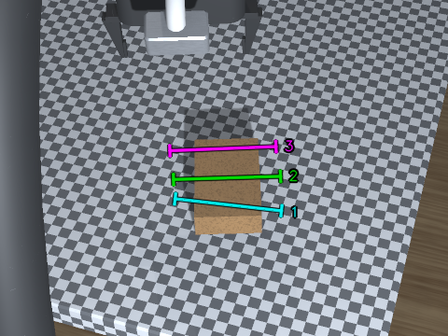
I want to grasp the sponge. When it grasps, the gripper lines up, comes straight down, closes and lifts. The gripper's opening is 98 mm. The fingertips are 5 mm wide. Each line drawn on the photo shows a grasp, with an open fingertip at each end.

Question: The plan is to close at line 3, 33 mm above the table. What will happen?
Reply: The fingers miss it, and close on air.
